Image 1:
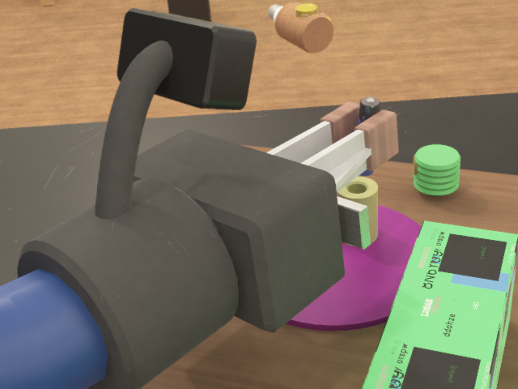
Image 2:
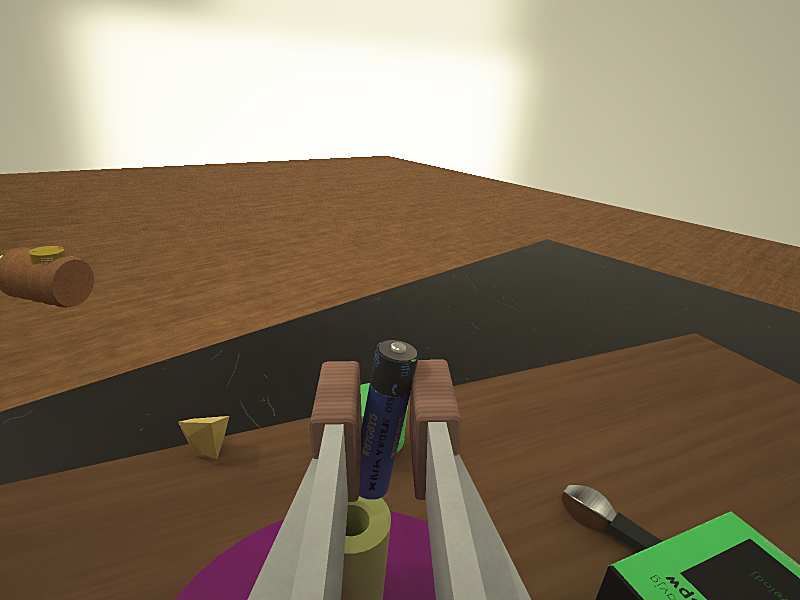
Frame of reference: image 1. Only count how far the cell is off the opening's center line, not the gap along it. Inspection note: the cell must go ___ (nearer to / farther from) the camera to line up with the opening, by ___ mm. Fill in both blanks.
Farther from, 2.7 mm
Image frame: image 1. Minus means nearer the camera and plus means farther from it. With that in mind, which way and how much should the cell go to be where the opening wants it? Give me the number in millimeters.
+2.7 mm
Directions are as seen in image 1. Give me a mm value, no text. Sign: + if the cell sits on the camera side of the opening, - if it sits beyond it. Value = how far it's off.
2.7
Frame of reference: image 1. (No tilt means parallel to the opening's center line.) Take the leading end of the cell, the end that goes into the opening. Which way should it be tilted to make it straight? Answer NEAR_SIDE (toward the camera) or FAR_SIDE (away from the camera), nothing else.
NEAR_SIDE
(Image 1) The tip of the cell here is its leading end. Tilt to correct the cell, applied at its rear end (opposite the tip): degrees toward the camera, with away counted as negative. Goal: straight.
-3°
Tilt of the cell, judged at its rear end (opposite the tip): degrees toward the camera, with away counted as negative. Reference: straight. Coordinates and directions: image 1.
3°
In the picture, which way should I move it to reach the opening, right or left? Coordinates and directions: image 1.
left
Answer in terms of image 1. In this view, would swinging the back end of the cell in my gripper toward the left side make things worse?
No
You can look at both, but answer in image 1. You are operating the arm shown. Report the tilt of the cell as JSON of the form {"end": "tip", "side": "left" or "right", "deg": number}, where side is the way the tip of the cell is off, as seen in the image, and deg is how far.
{"end": "tip", "side": "left", "deg": 5}
